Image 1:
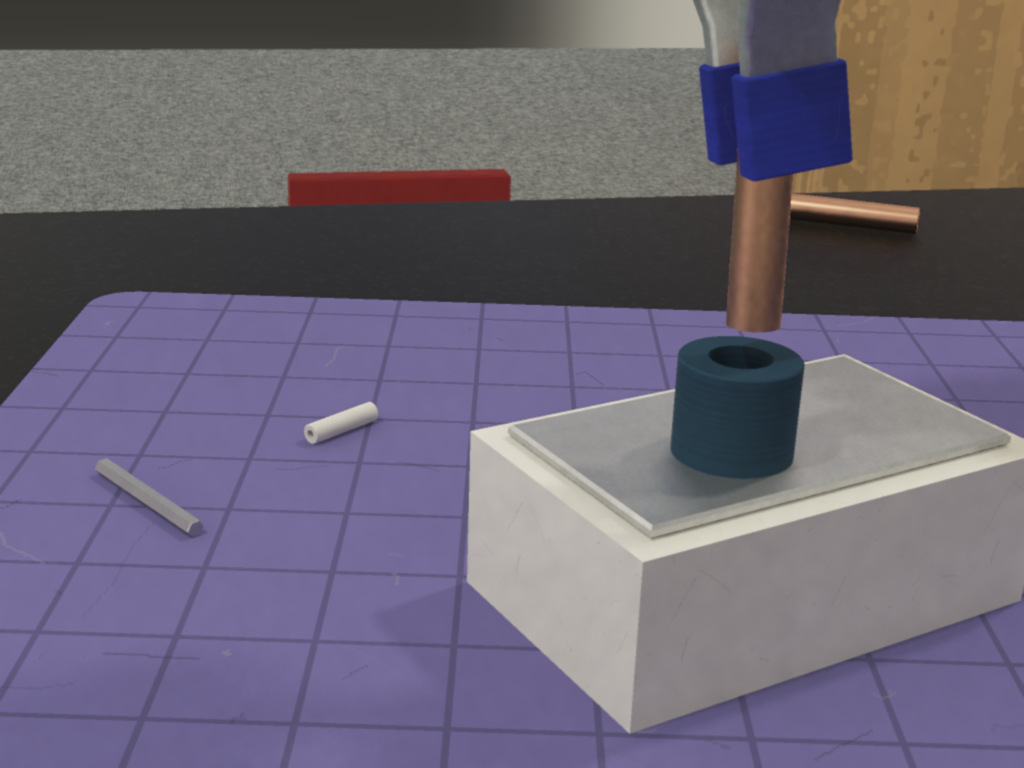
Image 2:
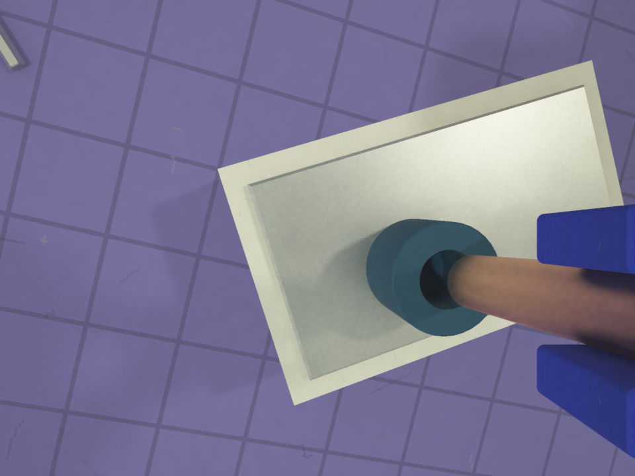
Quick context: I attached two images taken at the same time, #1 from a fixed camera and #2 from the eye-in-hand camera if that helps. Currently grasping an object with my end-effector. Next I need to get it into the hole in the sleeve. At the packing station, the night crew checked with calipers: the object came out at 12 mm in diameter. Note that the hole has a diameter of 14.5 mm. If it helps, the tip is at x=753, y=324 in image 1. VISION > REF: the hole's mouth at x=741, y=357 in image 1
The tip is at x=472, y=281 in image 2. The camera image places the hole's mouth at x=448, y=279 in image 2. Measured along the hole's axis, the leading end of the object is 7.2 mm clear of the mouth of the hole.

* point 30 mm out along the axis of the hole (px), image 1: x=754, y=225
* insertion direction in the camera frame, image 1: [-0.03, 0.92, 0.38]
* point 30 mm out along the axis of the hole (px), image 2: x=524, y=307
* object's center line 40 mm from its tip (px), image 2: x=615, y=308
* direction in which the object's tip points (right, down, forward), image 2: [-0.17, 0.00, 0.99]
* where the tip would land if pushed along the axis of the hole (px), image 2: x=457, y=276
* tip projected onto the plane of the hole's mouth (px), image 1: x=750, y=355

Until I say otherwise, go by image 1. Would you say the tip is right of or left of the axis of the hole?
right

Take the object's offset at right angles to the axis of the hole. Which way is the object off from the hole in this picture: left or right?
right

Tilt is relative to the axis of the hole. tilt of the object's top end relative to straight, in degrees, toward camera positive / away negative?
-3.8°

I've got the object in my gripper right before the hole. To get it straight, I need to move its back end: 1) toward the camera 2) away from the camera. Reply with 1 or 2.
1

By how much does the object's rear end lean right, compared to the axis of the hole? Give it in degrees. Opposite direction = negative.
-1.4

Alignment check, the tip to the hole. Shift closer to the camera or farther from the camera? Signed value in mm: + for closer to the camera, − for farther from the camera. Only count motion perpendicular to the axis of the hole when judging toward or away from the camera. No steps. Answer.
+1.6

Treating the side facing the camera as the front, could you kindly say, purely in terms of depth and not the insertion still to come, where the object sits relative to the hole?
Behind it
